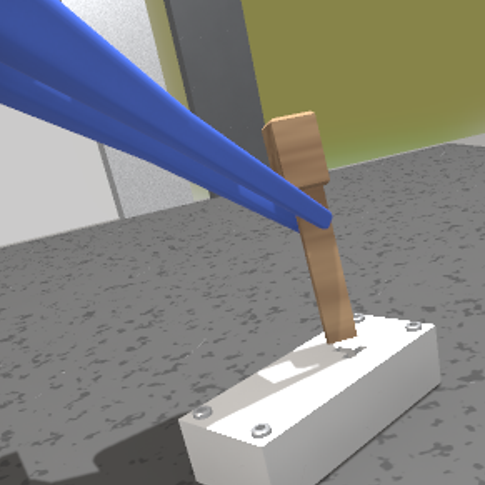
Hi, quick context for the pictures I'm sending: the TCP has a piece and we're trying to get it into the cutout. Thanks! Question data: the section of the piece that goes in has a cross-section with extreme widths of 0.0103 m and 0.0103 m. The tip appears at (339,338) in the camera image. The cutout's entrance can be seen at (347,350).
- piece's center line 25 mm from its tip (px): (322,266)
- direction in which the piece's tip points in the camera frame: [0.23, 0.95, 0.23]
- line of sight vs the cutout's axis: 66.6°
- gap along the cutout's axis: 6 mm
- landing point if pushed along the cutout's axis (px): (341,354)
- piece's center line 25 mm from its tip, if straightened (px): (327,268)

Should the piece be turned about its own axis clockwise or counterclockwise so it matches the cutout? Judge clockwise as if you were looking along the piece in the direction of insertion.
counterclockwise

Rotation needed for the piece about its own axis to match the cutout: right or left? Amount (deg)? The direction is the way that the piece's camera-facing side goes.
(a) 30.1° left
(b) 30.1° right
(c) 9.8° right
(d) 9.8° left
b

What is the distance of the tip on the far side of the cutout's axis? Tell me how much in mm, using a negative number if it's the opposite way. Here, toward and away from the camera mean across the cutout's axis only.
-2

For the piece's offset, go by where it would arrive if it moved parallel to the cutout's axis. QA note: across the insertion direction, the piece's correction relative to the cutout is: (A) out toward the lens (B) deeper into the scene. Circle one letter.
B

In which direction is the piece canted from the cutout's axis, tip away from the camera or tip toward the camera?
toward

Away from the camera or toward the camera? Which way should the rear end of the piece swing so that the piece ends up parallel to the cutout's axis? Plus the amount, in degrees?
toward, 11.7°

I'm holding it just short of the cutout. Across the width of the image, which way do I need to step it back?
To the right.

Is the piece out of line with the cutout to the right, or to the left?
left

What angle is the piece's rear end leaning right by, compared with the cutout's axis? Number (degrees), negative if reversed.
-3.7

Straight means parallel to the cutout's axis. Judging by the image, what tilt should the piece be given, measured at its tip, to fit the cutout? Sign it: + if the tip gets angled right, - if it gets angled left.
-3.7°
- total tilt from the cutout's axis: 12.3°
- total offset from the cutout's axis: 3 mm
